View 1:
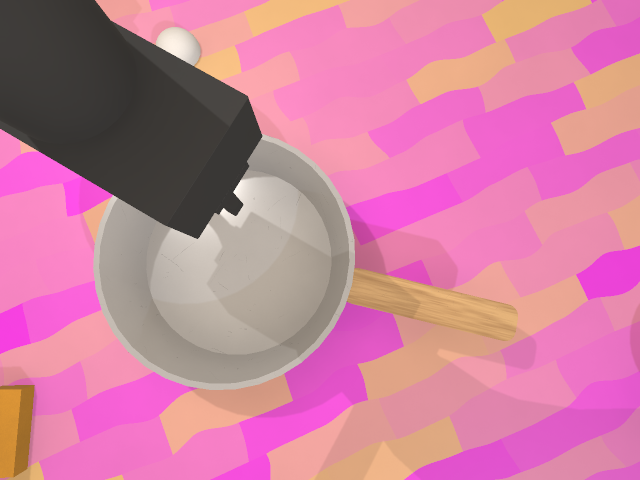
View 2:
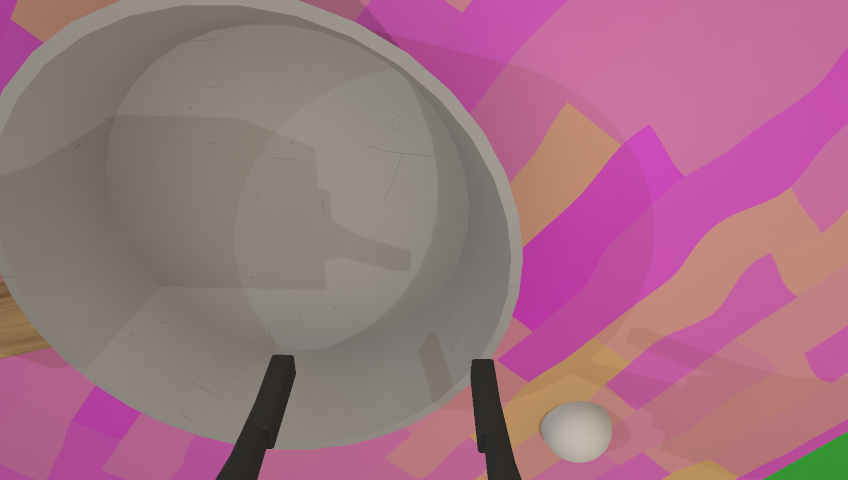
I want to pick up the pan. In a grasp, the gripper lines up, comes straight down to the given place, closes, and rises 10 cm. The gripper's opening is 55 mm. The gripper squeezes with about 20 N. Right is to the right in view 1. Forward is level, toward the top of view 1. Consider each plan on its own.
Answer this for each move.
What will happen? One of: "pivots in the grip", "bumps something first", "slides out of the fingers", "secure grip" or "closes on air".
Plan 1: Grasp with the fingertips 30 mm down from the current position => bumps something first
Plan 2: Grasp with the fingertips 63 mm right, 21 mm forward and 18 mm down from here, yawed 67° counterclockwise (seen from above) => pivots in the grip
